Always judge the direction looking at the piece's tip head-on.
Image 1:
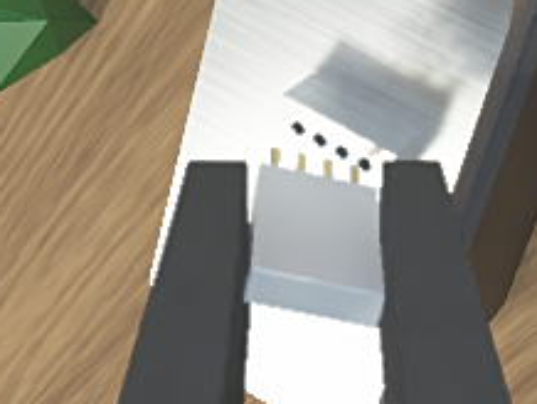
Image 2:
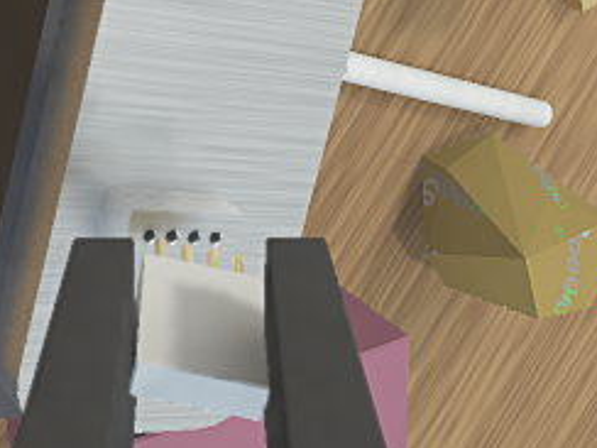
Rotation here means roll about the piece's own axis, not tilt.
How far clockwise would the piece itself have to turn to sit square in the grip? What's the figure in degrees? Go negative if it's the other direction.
13
